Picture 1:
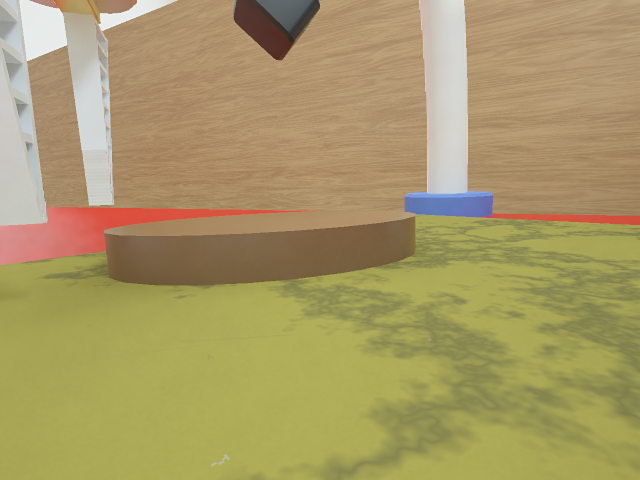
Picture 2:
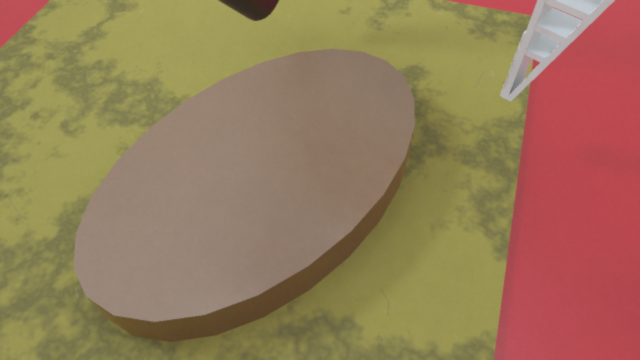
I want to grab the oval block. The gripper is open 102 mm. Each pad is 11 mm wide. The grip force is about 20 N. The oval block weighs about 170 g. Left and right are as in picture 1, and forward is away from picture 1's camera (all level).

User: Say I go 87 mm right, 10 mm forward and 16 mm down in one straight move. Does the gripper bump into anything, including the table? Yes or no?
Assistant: Yes
